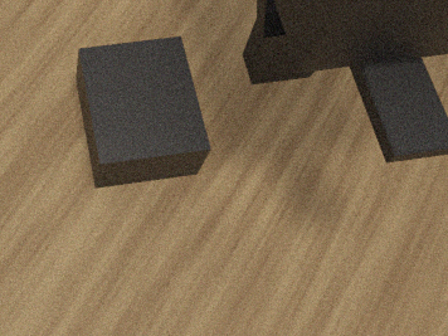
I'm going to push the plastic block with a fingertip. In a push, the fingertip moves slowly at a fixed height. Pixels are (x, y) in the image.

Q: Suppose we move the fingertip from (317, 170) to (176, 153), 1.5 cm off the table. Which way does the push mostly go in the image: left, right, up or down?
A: left

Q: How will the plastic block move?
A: It slides, and turns clockwise by about 25° (seen from above).
